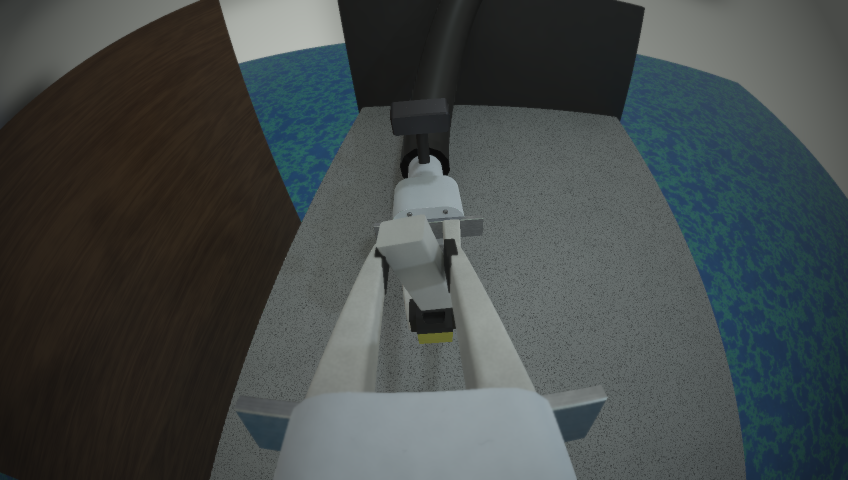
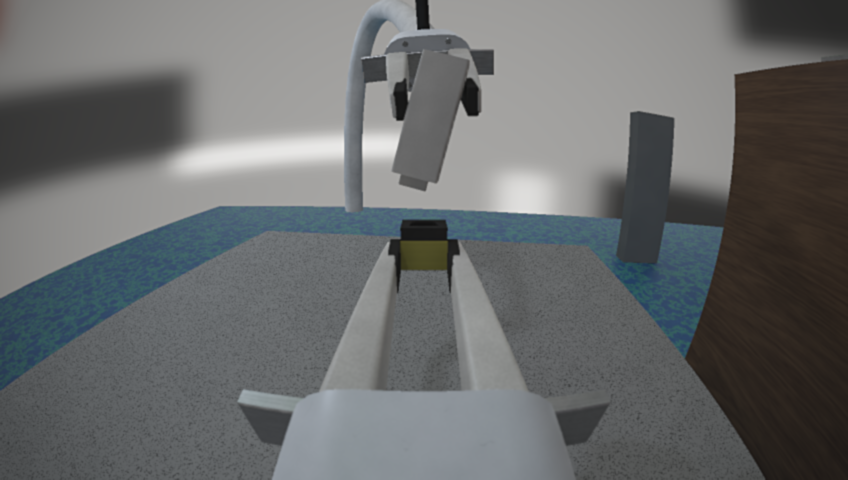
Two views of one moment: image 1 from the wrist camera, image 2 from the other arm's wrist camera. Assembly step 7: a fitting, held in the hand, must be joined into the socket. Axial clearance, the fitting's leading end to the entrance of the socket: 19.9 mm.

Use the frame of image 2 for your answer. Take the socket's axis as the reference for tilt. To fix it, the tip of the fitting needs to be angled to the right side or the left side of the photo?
It needs to be angled to the right side.
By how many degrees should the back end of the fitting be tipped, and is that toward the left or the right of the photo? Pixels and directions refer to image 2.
14.5°, toward the left.
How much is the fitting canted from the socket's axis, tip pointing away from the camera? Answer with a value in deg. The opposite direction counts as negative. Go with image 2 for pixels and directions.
-0.1
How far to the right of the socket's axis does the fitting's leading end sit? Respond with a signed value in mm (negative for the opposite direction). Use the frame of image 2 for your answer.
-5.9
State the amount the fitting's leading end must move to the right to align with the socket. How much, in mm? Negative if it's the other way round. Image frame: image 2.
5.9
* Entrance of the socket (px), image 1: (433, 317)
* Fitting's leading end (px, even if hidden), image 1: (441, 301)
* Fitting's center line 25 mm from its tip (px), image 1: (429, 281)
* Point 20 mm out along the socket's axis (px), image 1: (432, 302)
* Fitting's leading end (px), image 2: (412, 187)
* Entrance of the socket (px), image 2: (424, 223)
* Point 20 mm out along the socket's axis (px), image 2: (424, 187)
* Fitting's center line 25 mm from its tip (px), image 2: (424, 141)
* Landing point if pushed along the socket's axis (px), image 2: (413, 223)
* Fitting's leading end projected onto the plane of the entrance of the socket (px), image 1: (442, 316)
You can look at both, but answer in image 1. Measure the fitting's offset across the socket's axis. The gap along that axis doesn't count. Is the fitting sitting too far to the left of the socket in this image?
No
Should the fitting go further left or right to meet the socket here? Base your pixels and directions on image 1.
left
